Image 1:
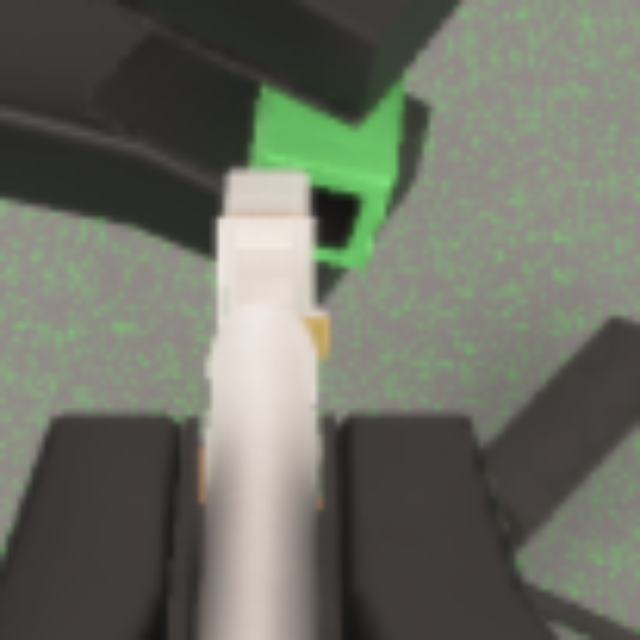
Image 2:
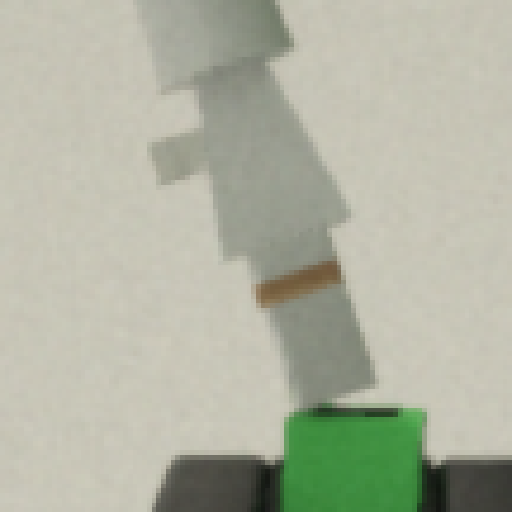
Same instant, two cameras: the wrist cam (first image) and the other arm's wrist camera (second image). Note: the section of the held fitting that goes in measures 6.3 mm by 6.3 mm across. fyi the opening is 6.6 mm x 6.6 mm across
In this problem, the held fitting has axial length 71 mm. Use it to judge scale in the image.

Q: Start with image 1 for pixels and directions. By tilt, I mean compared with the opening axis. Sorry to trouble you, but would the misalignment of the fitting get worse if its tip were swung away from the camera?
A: Yes

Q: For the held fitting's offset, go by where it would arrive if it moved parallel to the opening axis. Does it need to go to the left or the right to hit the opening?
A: right

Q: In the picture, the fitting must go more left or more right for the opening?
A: More right

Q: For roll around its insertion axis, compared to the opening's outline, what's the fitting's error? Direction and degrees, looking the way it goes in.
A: Counterclockwise 13°

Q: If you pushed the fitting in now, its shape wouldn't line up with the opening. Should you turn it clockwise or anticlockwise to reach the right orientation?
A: Turn it clockwise.

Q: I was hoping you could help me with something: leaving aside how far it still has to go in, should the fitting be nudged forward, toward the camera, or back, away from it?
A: back

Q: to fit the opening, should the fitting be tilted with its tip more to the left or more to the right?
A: right
